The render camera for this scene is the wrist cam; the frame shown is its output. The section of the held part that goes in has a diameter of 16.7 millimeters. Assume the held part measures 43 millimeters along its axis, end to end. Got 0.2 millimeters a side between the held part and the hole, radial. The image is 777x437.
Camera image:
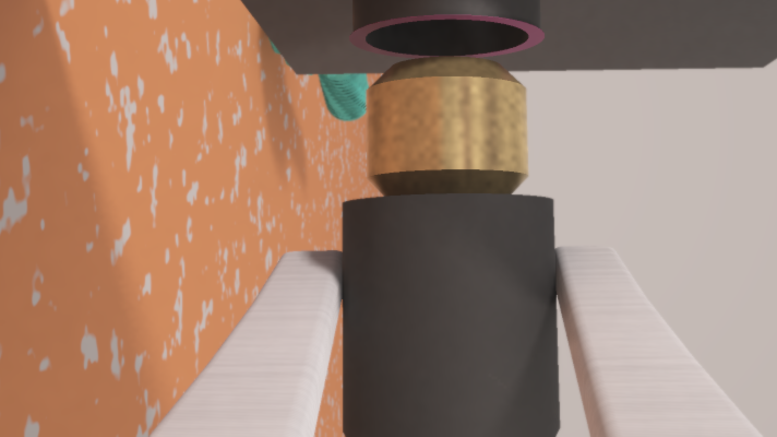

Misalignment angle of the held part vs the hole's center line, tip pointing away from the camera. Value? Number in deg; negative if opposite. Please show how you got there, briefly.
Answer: If it were straight, the held part would be seen about 79° from end-on
It's seen about 78° from end-on
Its tail end leans 79 - 78 = 1° toward the camera, so its tip points away from the camera
Final answer: +1
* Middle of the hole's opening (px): x=447, y=38
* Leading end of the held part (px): x=445, y=68
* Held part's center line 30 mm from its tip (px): x=450, y=361
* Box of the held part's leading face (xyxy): [390, 56, 501, 78]
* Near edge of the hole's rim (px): x=446, y=18
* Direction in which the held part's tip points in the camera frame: [-0.02, -0.99, 0.14]
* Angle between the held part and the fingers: 65 degrees
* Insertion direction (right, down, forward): [-0.02, -0.99, 0.14]
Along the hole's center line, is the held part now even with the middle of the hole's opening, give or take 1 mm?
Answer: No
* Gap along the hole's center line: 3.1 mm
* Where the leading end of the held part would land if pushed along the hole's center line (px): x=445, y=38
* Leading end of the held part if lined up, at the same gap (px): x=447, y=68
